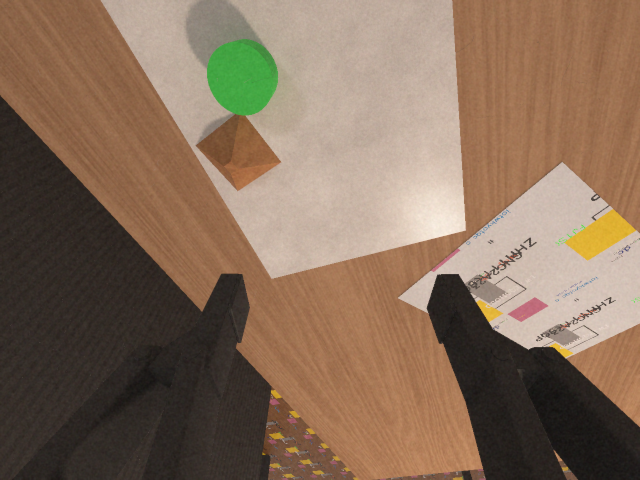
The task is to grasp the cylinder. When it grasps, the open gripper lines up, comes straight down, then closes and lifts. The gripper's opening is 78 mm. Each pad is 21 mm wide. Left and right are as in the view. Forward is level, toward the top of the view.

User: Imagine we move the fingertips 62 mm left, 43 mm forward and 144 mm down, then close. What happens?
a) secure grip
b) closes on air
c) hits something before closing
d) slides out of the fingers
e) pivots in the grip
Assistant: a

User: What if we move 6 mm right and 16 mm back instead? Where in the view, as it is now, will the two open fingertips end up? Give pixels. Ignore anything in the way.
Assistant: (264, 316) and (436, 316)

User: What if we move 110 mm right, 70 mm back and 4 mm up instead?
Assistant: (462, 385) and (605, 386)
